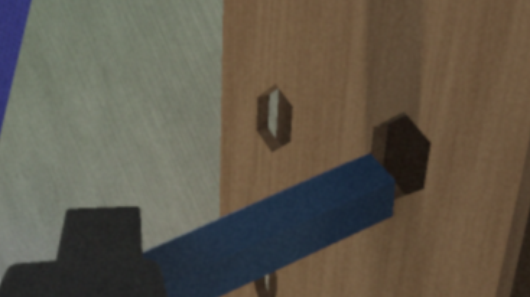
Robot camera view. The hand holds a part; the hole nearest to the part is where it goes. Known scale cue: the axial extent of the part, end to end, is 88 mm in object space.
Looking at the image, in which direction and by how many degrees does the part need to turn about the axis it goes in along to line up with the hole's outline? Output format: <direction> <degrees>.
counterclockwise 3
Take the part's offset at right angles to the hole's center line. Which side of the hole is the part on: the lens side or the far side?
the far side
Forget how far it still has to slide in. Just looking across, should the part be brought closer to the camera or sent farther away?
closer
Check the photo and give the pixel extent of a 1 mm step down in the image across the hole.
4.5
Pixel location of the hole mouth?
[398, 157]
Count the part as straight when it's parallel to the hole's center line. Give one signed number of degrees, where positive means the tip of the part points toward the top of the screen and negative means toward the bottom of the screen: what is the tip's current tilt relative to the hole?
9
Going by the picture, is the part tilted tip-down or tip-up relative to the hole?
tip-up
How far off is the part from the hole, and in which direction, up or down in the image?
5 mm down
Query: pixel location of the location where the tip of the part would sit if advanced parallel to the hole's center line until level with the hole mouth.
[390, 183]
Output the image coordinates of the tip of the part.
[370, 188]
